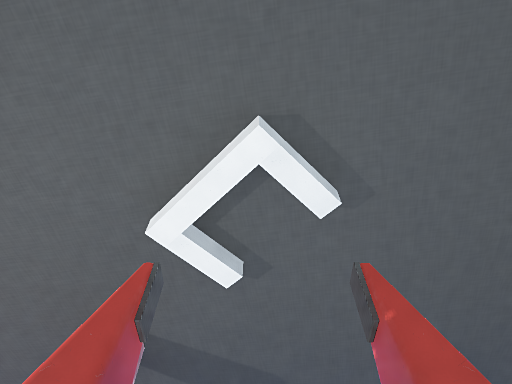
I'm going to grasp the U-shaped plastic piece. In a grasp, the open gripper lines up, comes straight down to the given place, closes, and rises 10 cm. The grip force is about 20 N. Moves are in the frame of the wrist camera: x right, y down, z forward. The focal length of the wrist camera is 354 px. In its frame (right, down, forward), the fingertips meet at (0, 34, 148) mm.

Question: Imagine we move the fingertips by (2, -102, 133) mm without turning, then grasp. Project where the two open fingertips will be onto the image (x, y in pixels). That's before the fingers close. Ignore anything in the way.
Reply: (209, 105) and (308, 105)

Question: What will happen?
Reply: The fingers miss it, and close on air.

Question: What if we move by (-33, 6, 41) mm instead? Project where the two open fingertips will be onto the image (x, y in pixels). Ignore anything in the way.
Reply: (121, 265) and (269, 265)
